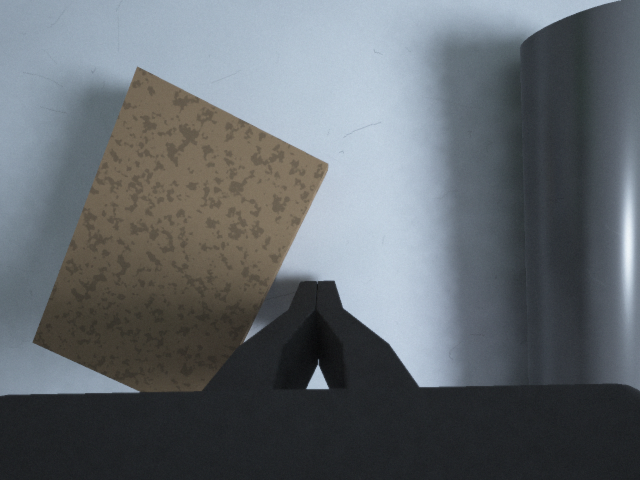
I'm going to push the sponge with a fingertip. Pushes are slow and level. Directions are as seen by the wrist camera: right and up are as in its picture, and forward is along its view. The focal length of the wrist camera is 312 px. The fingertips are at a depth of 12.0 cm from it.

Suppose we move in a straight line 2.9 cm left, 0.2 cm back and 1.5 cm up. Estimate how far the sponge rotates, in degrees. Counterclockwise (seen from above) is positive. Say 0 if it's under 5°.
0

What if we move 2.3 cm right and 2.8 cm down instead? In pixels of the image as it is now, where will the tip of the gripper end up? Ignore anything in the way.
[377, 377]
